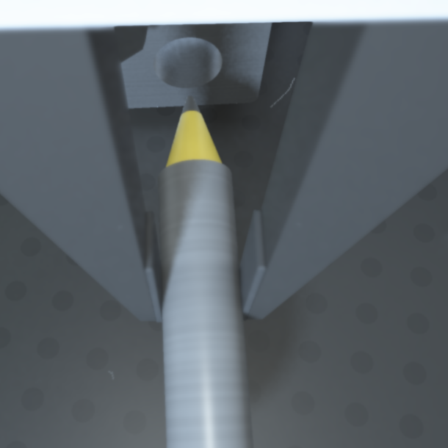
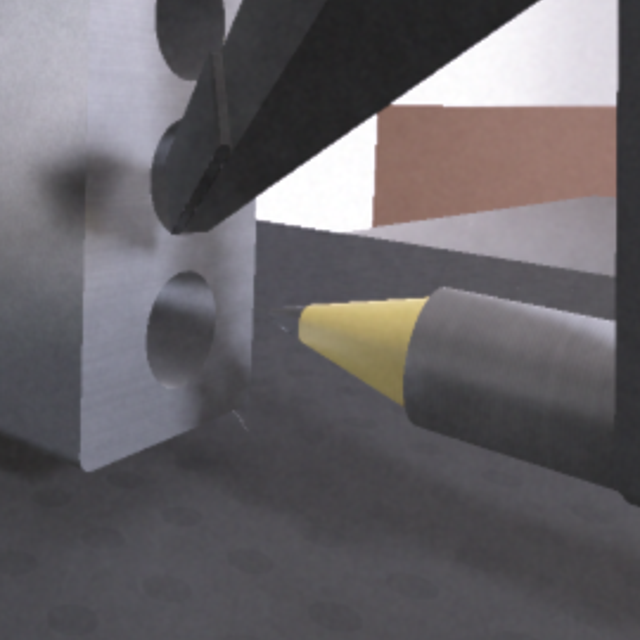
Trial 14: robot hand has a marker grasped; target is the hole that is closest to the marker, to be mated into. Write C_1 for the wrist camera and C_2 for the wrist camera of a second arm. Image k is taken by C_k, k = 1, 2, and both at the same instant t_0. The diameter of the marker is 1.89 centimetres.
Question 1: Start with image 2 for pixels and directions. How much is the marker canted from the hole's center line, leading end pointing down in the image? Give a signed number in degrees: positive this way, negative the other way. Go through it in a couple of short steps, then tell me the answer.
Leading end at [271, 314]
30 mm back along its center line: [480, 369]
If it were straight, that would be at [482, 357]
The difference has a component of 12.2 px down in the image
At about 7.82 px/mm, that's 12.2 / 7.82 = 1.6 mm
Its rear end leans asin(1.6 / 30) = 3° that way, so its leading end points up in the image
=> -3
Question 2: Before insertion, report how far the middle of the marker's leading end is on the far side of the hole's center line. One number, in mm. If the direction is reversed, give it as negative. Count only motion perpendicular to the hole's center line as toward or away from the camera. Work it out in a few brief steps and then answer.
Image 2: leading end at [271, 314], hole at [182, 329]
Image 1: leading end at [190, 97], hole at [187, 64]
Let g be the gap along the axis, d the offset away from image 2's camera, and s the offset downward in image 2
s ≈ -5.4 mm
In image 2 it looks 12.7 mm out along the axis: 0.83 g + 0.56 d + 0.01 s = 12.7
In image 1 it looks 0.1 mm across the axis (right is positive): 0.95 d - 0.31 s = 0.1
Solving: g = 16.5 mm, d = -1.7 mm
=> -1.7
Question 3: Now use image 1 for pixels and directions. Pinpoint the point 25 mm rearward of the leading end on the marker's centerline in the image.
[194, 181]
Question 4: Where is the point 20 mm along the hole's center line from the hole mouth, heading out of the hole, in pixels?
[191, 122]
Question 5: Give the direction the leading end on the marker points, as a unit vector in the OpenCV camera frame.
[-0.04, -0.96, 0.29]
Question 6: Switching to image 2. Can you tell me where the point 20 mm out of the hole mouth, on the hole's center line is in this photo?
[291, 355]
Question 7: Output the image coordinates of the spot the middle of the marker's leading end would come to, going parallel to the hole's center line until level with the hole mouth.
[182, 296]
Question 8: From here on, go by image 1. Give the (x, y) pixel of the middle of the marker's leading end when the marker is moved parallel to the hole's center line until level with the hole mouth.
[187, 49]
